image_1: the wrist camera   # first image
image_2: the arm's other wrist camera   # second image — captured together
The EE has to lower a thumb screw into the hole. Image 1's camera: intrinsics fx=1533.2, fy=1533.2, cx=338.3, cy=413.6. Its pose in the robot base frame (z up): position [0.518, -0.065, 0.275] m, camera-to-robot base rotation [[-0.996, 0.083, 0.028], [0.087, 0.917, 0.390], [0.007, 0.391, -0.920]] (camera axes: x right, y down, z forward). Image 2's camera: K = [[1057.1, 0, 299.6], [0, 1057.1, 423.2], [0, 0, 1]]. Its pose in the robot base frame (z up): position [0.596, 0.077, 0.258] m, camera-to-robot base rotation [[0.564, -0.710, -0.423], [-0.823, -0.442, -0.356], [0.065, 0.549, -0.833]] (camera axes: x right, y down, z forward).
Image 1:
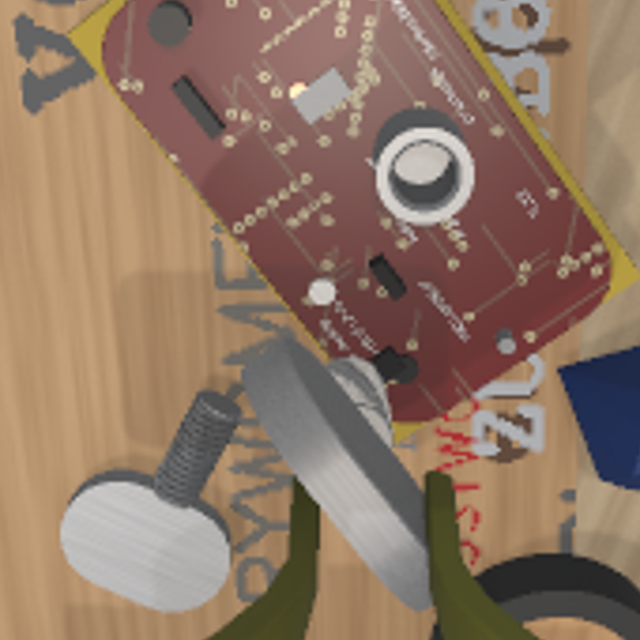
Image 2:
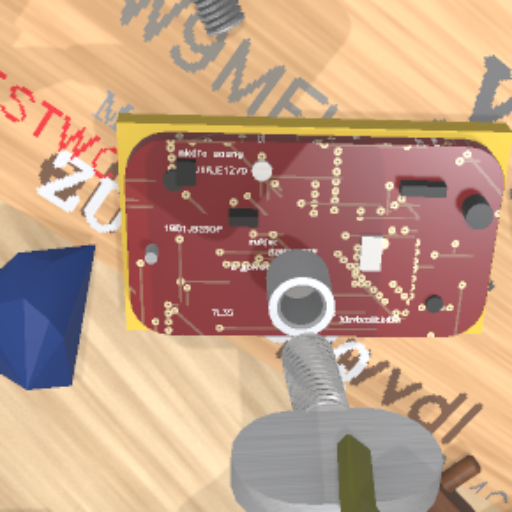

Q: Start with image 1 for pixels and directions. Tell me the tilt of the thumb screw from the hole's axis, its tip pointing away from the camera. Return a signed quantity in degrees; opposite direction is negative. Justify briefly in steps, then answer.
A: If it were straight, the thumb screw would be seen about 22° from end-on
It's seen about 16° from end-on
Its tail end leans 22 - 16 = 6° closer to the camera, so its tip points farther from the camera
Answer: 6

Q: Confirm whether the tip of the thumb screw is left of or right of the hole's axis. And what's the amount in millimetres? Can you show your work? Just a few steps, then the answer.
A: Tip at [348, 391], hole at [425, 176]
Gap along the axis ≈ 56.8 mm
Pushed straight in, it lands at [343, 262]
Its miss has a component of 91.3 px left
Scale that way ≈ 6.08 px/mm
Offset = 91.3 / 6.08 = 15.0 mm
Answer: 15.0 mm left

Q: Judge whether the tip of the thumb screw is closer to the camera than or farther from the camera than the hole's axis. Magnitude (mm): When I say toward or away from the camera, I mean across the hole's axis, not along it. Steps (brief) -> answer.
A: Image 1: tip at [348, 391], hole at [425, 176]
Image 2: tip at [306, 353], hole at [301, 307]
Let g be the gap along the axis, d the offset away from image 1's camera, and s the offset to the right in image 1
s ≈ -15.0 mm
In image 1 it looks 24.9 mm out along the axis: 0.25 g + 0.96 d + 0.11 s = 24.9
In image 2 it looks 8.6 mm out along the axis: 0.46 g - 0.56 d + 0.69 s = 8.6
Solving: g = 56.8 mm, d = 12.9 mm
Answer: 12.9 mm farther
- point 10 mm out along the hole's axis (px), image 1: [428, 192]
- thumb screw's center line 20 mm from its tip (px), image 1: [352, 437]
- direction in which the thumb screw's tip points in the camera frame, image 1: [-0.02, -0.29, 0.96]
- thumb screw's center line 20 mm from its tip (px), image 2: [323, 418]
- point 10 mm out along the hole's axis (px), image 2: [304, 327]
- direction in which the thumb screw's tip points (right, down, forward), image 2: [-0.14, -0.61, 0.78]
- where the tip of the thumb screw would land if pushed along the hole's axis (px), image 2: [289, 232]
